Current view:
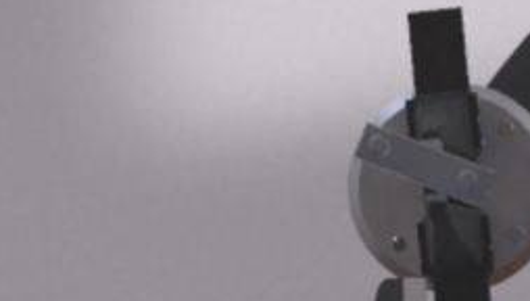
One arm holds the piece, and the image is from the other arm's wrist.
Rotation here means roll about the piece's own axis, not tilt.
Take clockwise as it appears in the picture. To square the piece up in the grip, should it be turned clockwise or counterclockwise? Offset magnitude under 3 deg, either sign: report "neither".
Counterclockwise

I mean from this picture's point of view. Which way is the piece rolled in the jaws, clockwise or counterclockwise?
Clockwise

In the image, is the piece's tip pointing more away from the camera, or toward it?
Toward

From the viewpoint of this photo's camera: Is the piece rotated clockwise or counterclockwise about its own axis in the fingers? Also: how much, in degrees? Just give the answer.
Clockwise, 27 deg

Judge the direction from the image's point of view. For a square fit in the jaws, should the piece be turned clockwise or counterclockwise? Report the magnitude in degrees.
Counterclockwise, 27 deg
